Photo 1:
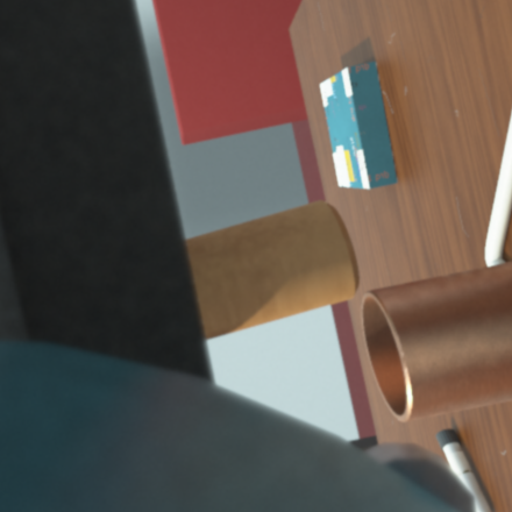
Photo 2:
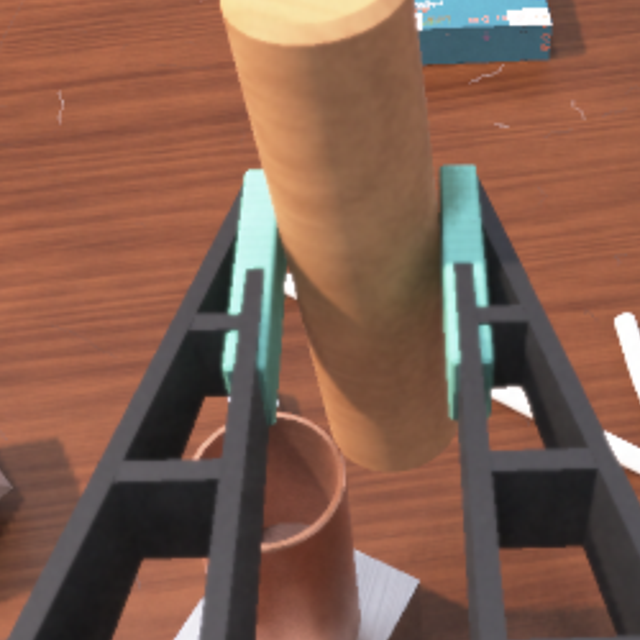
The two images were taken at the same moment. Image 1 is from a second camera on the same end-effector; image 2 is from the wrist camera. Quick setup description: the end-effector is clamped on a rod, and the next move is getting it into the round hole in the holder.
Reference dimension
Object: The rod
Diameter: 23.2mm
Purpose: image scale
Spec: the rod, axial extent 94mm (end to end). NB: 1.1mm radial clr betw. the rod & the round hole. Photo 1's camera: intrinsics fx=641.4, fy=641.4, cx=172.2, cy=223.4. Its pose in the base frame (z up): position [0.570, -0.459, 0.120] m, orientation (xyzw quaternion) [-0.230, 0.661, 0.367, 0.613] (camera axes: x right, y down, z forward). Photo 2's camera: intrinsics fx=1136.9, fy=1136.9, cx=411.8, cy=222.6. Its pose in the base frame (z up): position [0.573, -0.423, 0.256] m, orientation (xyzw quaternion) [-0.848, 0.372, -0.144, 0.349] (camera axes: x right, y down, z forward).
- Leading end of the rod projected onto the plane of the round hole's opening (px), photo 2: (396, 427)
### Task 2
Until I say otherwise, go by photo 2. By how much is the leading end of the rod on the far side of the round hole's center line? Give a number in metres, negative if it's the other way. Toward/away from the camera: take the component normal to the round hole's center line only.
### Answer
0.007
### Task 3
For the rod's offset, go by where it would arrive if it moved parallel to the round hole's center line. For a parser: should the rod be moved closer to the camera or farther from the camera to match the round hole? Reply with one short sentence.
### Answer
It should be moved closer to the camera.
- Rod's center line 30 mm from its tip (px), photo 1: (214, 284)
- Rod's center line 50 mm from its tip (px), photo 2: (360, 229)
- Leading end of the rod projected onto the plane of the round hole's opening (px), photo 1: (351, 245)
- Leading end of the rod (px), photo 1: (342, 247)
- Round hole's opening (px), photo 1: (382, 355)
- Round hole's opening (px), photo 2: (265, 477)
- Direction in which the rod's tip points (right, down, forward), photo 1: [0.96, -0.28, -0.02]
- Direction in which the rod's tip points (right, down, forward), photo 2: [0.09, 0.69, 0.72]
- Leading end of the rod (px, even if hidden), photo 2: (395, 420)
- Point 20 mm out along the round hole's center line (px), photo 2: (251, 410)
